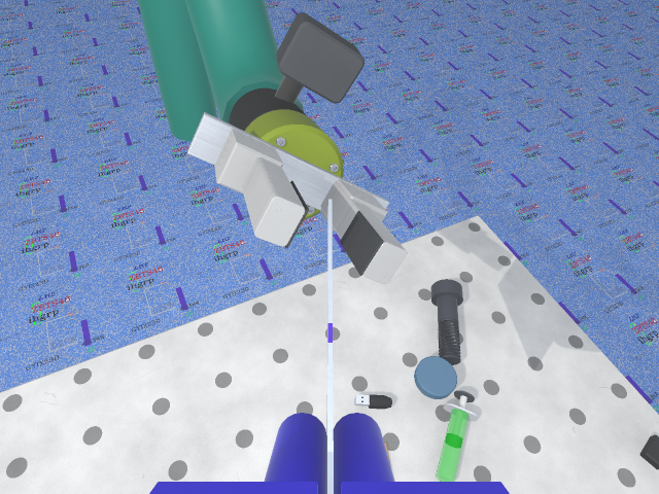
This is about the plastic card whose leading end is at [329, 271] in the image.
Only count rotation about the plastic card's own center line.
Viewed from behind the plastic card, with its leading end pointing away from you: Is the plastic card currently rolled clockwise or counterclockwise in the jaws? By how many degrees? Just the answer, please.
Clockwise, 0.4°
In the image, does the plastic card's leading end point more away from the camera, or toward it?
Away
